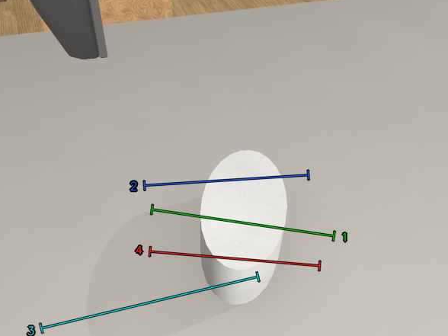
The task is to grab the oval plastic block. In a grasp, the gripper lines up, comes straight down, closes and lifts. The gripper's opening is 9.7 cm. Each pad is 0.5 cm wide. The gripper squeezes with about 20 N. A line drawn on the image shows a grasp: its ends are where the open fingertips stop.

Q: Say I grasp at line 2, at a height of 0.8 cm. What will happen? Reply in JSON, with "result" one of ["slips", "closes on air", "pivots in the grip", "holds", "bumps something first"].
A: {"result": "slips"}
